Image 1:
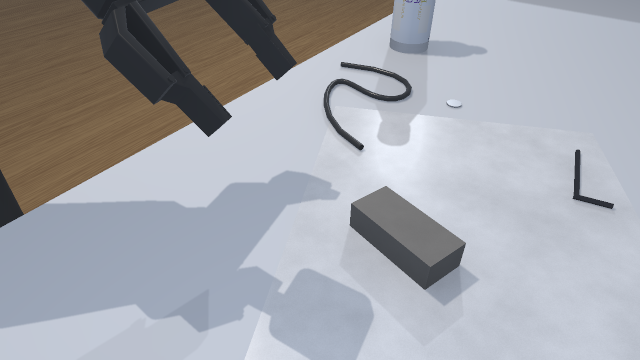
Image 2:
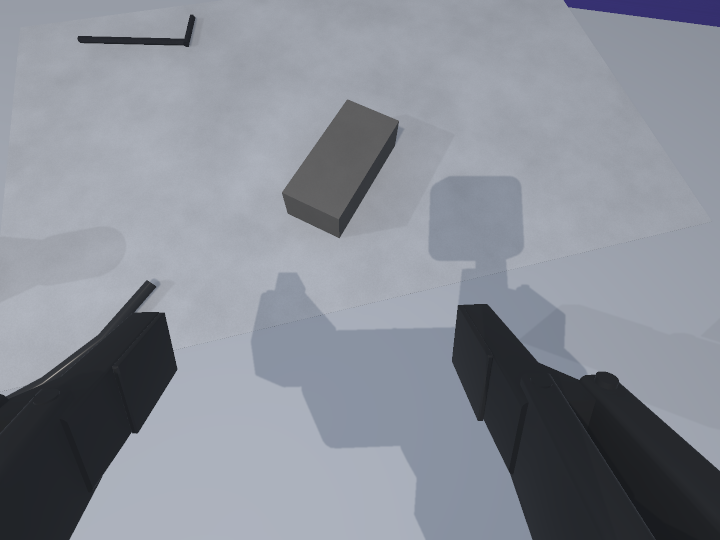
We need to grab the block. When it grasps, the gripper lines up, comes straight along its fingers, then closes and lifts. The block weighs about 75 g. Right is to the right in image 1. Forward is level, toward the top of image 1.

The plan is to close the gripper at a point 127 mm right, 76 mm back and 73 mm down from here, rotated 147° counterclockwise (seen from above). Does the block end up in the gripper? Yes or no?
Yes
